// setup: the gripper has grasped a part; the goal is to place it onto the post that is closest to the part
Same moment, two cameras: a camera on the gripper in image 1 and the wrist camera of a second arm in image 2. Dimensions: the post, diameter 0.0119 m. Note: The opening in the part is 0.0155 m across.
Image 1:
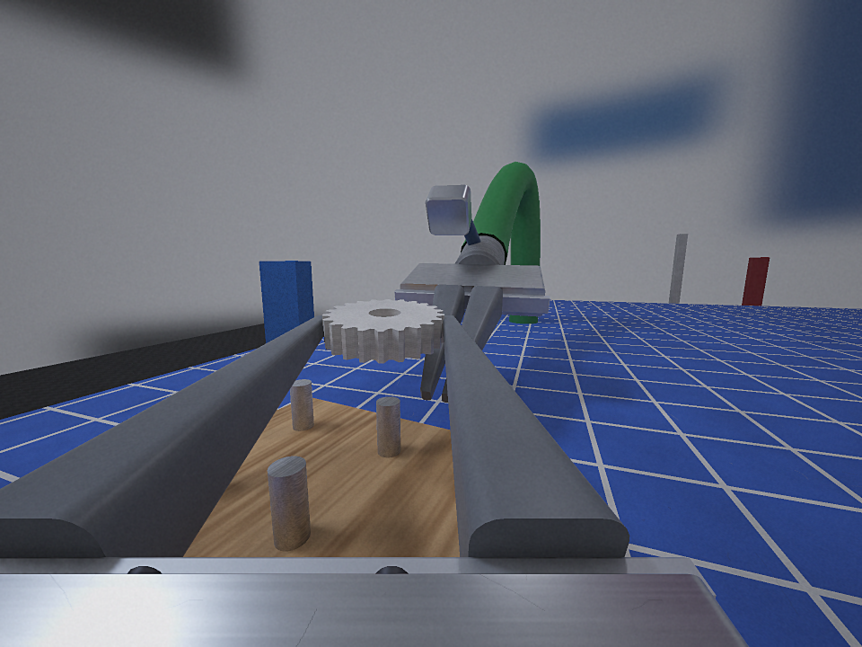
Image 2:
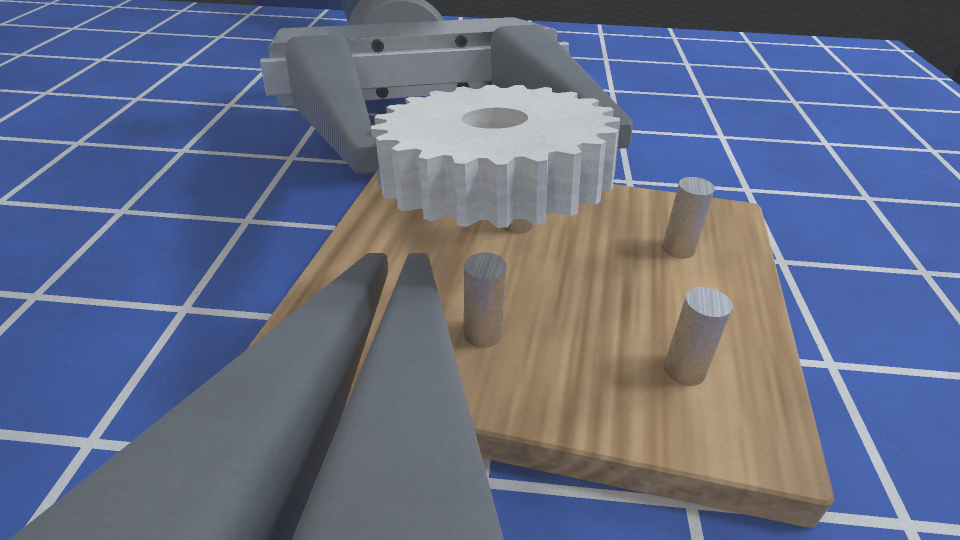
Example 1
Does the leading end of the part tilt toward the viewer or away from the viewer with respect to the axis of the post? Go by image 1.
away
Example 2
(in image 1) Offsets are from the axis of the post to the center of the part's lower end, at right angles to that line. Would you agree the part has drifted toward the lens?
No
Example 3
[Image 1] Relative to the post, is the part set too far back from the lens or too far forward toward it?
Too far back from the lens, 2.7 mm.
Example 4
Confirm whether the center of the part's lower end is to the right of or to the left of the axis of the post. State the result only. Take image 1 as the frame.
left
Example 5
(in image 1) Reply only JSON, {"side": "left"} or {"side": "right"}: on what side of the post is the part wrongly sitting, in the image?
{"side": "left"}
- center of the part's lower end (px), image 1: (385, 339)
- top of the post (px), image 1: (388, 401)
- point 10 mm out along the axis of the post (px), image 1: (387, 382)
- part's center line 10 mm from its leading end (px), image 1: (385, 320)
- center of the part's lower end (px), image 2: (495, 172)
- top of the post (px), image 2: (485, 265)
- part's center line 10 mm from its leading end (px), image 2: (495, 133)
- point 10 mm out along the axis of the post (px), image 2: (486, 236)
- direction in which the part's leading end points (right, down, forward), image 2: [0.02, 0.85, 0.53]
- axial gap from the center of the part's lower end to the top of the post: 30.9 mm
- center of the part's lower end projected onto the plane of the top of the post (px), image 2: (491, 270)
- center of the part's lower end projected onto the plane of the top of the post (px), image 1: (386, 399)
